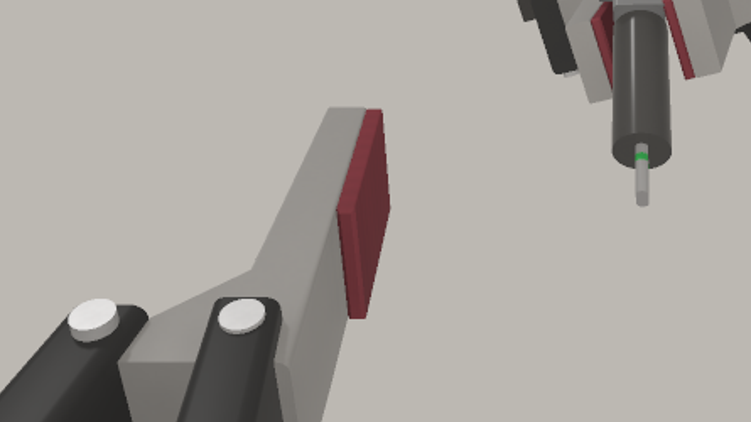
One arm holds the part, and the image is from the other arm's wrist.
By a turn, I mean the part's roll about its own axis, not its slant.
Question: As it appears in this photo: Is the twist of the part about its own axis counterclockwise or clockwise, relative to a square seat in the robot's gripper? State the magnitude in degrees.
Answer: clockwise, 16 degrees
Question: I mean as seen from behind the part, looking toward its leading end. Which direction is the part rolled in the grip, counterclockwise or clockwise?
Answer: counterclockwise
